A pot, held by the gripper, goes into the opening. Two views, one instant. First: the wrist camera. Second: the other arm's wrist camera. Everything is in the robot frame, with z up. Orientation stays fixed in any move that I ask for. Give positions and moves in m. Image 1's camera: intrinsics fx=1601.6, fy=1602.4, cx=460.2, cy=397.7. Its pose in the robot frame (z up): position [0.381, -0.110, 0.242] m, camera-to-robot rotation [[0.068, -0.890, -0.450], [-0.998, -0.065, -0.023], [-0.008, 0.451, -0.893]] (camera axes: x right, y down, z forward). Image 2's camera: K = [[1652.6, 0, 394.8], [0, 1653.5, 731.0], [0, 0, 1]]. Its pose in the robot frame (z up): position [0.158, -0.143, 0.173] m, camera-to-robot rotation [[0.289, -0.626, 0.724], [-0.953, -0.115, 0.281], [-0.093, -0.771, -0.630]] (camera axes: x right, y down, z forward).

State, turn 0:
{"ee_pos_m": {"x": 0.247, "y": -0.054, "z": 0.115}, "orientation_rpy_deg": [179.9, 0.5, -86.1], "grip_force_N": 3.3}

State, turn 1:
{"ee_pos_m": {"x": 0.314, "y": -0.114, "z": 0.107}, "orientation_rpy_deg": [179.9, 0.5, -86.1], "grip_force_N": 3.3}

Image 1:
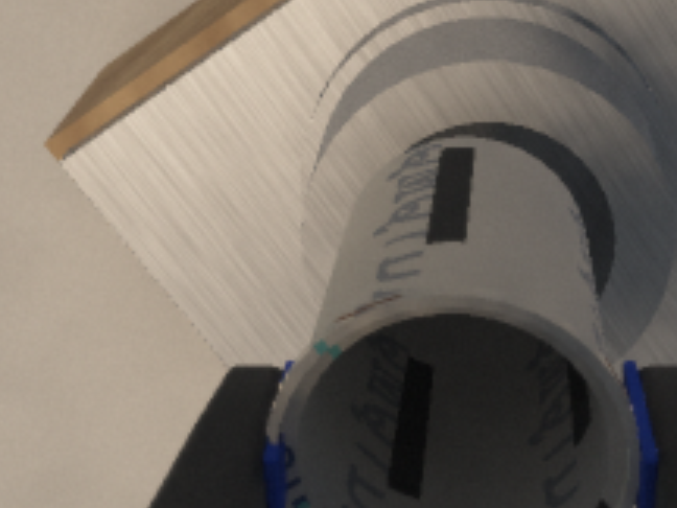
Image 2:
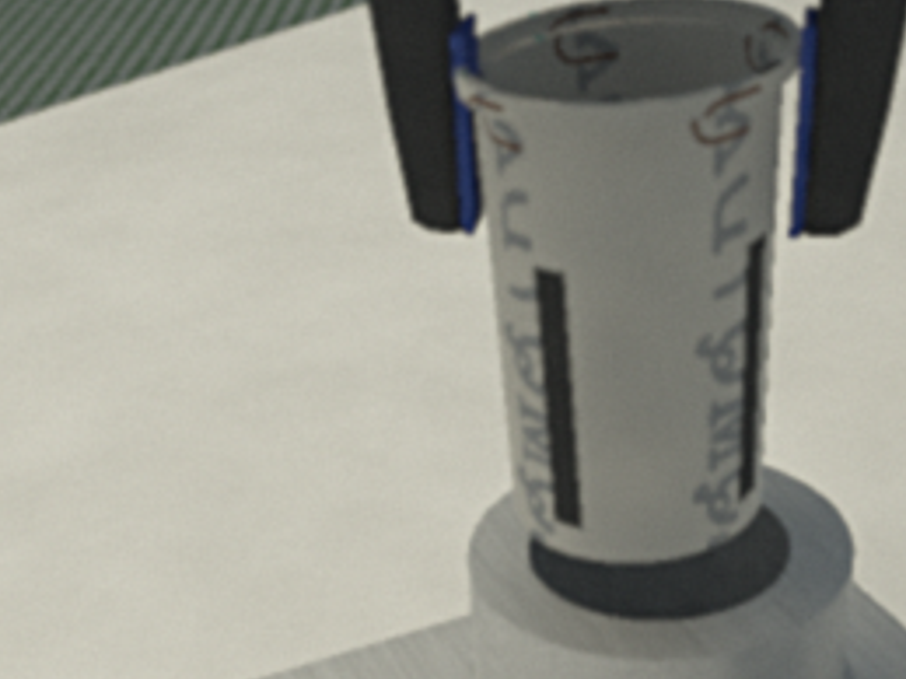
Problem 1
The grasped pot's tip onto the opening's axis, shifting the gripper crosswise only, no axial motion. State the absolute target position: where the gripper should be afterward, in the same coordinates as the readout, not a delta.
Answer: {"x": 0.313, "y": -0.117, "z": 0.107}

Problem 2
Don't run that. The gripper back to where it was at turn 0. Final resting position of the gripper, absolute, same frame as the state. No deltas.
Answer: {"x": 0.247, "y": -0.054, "z": 0.115}

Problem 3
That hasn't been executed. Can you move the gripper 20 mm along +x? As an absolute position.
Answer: {"x": 0.334, "y": -0.114, "z": 0.107}
